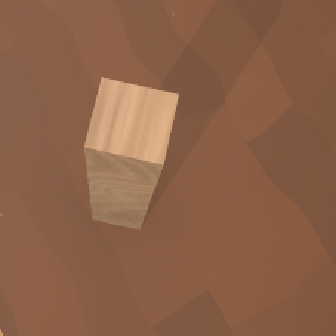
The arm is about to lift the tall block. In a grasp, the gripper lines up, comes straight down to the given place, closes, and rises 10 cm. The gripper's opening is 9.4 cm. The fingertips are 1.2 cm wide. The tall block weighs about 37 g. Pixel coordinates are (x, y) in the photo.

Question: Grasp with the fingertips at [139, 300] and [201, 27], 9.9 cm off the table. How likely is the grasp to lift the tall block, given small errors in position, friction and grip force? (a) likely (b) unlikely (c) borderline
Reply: c
